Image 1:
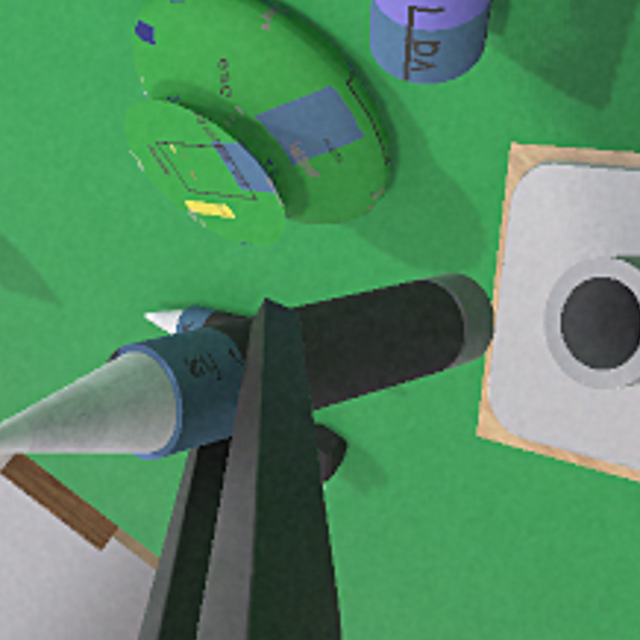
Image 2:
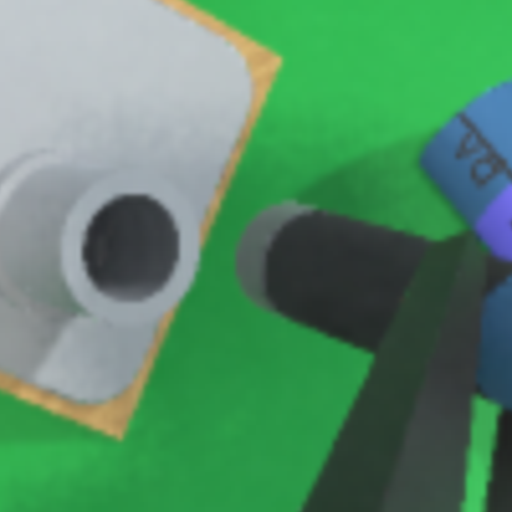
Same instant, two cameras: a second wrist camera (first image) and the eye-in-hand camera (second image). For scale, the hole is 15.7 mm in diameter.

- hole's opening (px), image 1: [601, 323]
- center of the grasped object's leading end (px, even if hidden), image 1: [458, 317]
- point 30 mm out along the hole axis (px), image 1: [492, 335]
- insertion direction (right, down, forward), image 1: [0.78, -0.10, 0.62]
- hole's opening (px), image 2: [132, 248]
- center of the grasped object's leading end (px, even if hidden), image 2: [282, 257]
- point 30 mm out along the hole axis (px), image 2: [239, 270]
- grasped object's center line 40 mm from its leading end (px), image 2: [449, 313]
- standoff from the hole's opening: 34 mm
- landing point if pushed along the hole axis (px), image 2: [155, 233]
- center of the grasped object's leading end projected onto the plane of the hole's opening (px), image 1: [585, 305]
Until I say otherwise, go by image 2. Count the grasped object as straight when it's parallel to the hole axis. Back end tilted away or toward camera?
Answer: toward
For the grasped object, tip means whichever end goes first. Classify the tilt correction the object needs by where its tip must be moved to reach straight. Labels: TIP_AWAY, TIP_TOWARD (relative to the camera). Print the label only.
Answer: TIP_TOWARD
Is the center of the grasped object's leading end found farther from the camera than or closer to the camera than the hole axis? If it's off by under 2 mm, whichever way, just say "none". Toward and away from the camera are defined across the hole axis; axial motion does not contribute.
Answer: farther
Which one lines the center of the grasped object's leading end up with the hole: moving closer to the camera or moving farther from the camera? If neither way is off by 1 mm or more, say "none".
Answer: closer
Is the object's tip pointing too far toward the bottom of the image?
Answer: No
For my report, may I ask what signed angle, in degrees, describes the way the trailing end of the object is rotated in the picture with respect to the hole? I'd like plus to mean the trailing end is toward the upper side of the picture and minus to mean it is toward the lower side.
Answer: -4°
